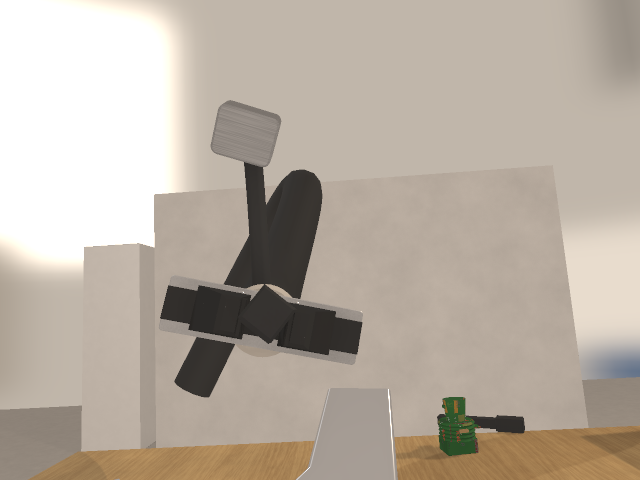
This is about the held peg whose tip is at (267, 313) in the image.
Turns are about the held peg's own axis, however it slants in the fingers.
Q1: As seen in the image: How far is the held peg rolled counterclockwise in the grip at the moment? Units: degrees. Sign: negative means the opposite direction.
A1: -27.2
